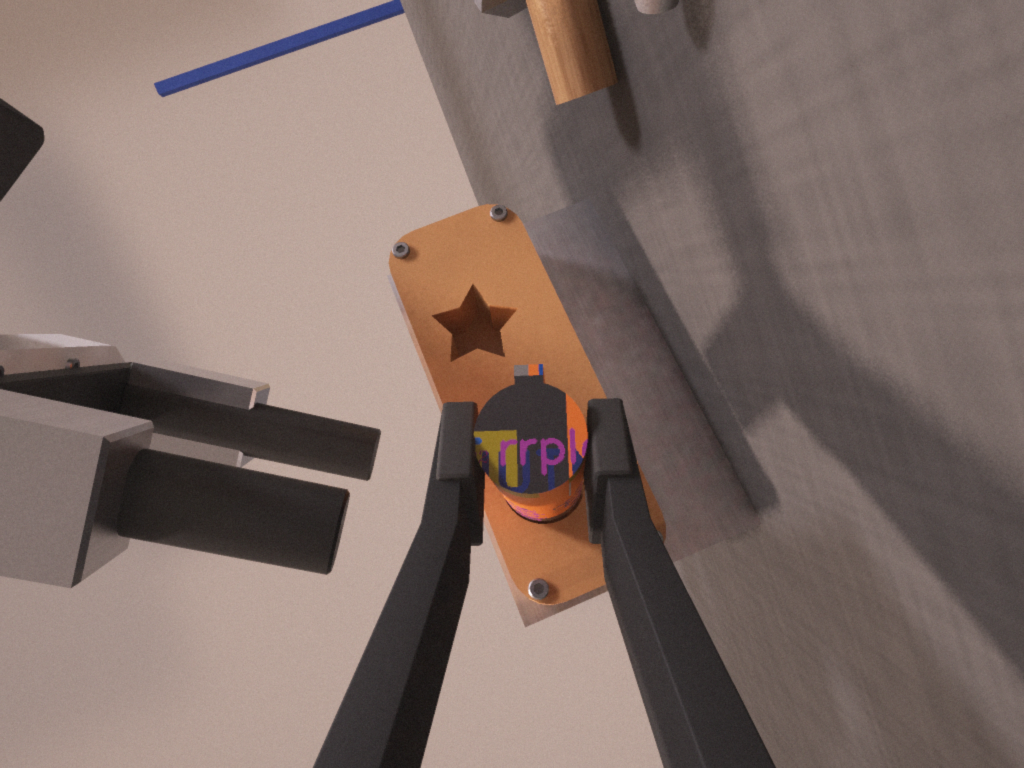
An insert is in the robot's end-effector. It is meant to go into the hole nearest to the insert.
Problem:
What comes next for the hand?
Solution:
Tilt the insert's tail end 2° to the right, pivoting on its leading end. Roll it 22° anticlockwise, as seen from its tail end. Then slide it straight in.

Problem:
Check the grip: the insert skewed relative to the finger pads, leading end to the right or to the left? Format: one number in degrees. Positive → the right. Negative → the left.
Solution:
3
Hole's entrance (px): (543, 481)
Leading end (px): (542, 479)
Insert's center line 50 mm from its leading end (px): (531, 441)
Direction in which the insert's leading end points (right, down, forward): [0.08, 0.29, 0.95]
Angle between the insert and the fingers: 64°

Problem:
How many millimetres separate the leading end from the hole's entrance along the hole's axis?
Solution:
Can't tell exactly from nearly end-on: about 0 to 5 mm. A side view would settle it.
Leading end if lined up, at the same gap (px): (543, 479)
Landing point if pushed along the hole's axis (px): (542, 481)
